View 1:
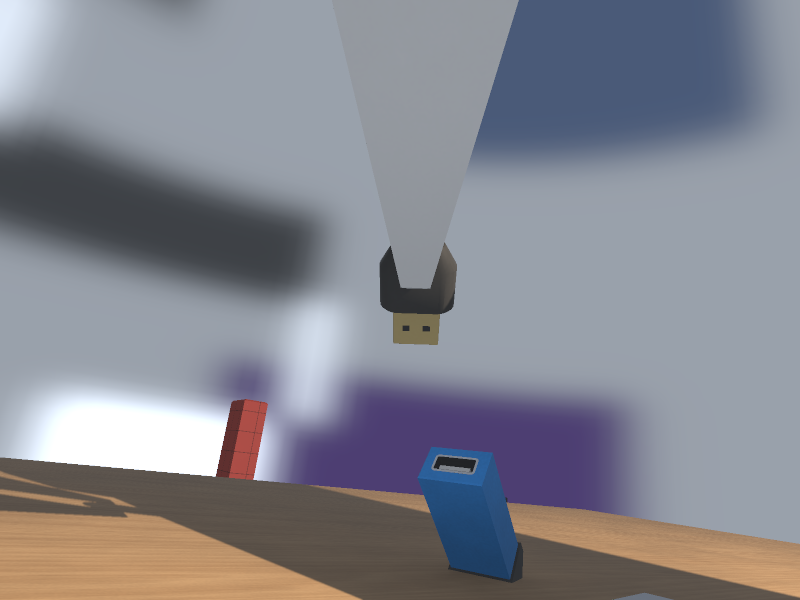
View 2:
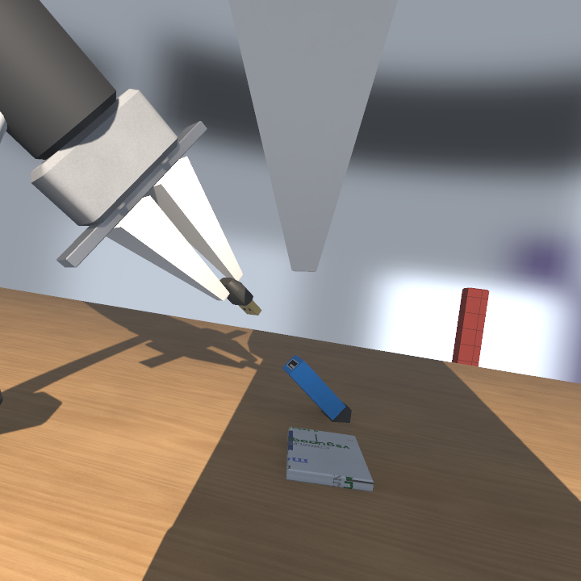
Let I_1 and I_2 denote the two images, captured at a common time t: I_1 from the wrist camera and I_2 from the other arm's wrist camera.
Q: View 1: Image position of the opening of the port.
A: [454, 464]
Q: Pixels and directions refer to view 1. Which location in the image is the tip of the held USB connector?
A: [415, 339]
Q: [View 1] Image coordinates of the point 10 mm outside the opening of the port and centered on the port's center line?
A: [446, 439]
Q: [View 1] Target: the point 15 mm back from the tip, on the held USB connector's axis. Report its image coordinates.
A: [417, 294]
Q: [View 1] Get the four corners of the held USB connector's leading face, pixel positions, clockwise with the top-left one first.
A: [394, 333], [437, 334], [438, 345], [393, 344]
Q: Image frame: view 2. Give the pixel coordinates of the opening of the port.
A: [292, 364]
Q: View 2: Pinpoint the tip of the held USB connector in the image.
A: [254, 312]
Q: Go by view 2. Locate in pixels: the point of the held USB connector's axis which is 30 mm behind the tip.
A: [225, 281]
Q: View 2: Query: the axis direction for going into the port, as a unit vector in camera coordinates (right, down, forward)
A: [0.65, 0.73, 0.23]
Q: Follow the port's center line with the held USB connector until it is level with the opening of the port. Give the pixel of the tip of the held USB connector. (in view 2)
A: [296, 358]
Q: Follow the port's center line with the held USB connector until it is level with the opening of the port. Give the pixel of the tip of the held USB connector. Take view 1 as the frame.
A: [451, 451]
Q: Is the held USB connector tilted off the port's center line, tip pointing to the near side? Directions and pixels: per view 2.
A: No
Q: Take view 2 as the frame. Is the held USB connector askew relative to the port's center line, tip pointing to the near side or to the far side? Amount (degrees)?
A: Far side, 19 degrees
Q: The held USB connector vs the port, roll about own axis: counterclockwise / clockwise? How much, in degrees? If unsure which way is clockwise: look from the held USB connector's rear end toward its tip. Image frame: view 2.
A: Counterclockwise, 20 degrees
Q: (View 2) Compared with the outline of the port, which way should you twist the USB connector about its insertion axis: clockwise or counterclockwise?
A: Twist it clockwise.
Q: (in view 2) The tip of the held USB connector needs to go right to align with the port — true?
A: No
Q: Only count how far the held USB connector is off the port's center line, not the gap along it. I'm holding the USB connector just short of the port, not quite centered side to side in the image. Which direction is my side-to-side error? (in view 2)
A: Rightward.
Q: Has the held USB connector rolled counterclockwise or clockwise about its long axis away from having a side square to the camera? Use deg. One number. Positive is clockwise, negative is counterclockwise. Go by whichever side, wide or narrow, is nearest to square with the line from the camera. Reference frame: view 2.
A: -24
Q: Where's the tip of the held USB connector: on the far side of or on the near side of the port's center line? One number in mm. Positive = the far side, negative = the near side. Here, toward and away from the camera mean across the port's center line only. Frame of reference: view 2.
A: 2.8
